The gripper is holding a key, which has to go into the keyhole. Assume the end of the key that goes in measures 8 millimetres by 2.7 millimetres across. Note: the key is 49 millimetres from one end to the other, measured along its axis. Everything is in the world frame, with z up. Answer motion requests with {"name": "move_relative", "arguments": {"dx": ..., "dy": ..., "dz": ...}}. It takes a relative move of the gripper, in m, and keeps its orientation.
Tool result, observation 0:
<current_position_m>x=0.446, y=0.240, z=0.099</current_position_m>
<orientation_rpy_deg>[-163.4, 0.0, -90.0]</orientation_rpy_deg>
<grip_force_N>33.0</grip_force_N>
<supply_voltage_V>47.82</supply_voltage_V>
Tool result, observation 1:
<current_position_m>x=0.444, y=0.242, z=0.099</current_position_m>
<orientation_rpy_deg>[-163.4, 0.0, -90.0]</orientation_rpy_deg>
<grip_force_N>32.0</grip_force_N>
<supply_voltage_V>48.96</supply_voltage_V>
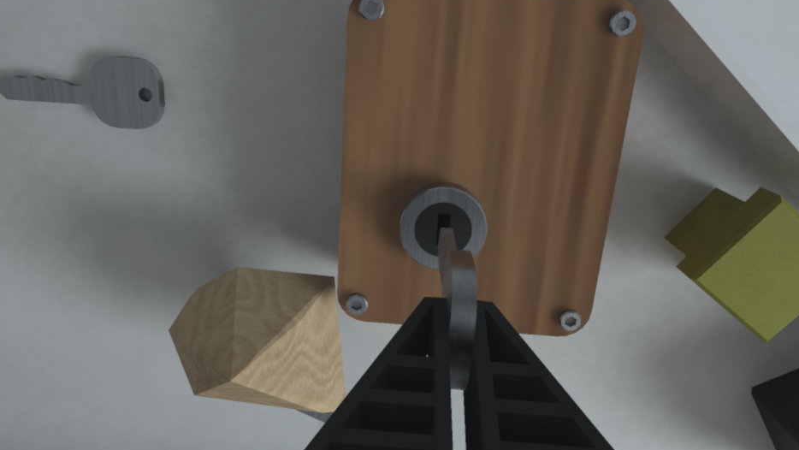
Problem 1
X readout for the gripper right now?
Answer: 0.444 m

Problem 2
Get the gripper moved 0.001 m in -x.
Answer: {"name": "move_relative", "arguments": {"dx": -0.001, "dy": 0.000, "dz": 0.000}}
